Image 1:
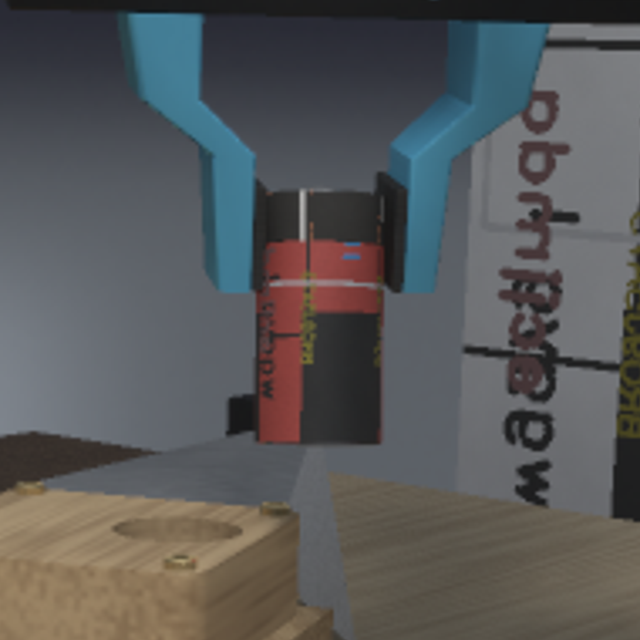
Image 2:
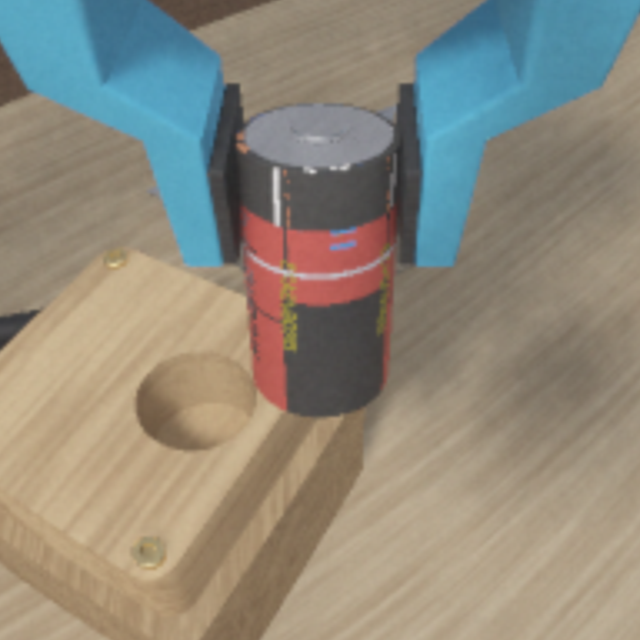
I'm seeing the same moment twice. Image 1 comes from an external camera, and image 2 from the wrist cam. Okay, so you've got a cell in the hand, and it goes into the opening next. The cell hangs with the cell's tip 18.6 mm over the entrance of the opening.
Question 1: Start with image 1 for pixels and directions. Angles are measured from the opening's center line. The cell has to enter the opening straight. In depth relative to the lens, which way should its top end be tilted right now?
Toward the lens
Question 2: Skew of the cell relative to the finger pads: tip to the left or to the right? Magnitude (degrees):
Left, 0.9°
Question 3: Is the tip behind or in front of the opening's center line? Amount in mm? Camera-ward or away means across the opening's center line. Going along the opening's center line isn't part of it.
In front, 1.2 mm
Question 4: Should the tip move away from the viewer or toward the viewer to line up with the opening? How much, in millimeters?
Away, 1.2 mm
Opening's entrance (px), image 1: (177, 529)
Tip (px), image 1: (317, 444)
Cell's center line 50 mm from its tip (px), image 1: (320, 196)
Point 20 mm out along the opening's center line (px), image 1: (179, 433)
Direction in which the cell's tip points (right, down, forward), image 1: [-0.01, 1.00, 0.10]
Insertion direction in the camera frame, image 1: [-0.03, 0.96, 0.27]
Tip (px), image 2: (320, 370)
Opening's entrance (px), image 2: (195, 399)
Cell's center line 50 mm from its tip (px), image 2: (318, 132)
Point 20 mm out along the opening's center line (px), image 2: (181, 340)
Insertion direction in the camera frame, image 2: [-0.01, 0.79, 0.61]
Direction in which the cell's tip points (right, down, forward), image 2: [-0.02, 0.88, 0.47]
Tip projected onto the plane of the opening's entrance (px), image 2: (322, 423)
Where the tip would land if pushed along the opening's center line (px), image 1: (315, 534)
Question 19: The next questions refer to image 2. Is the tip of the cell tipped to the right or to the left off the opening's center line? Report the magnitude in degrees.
Left, 2.5°
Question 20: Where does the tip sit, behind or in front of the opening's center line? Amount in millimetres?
In front, 11.1 mm
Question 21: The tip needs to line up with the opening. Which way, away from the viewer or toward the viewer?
Away
